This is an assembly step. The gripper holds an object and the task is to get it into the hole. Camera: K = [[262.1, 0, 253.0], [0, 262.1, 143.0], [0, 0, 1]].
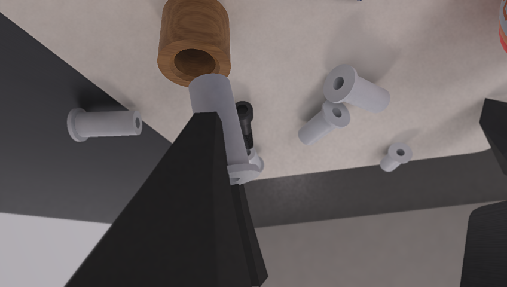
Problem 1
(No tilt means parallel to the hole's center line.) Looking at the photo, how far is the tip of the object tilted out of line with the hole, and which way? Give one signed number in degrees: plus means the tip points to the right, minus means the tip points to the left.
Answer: -10.2°
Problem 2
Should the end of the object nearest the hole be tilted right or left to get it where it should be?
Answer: right
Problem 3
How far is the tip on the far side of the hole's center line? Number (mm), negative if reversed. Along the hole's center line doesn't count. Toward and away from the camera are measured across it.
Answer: -1.7
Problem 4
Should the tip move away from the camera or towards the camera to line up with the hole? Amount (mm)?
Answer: Away, 1.7 mm
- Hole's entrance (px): (195, 67)
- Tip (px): (209, 86)
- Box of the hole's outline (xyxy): [173, 52, 215, 79]
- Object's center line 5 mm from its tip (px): (212, 99)
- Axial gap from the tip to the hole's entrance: 9.0 mm
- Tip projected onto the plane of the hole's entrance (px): (209, 64)
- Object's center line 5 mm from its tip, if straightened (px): (209, 98)
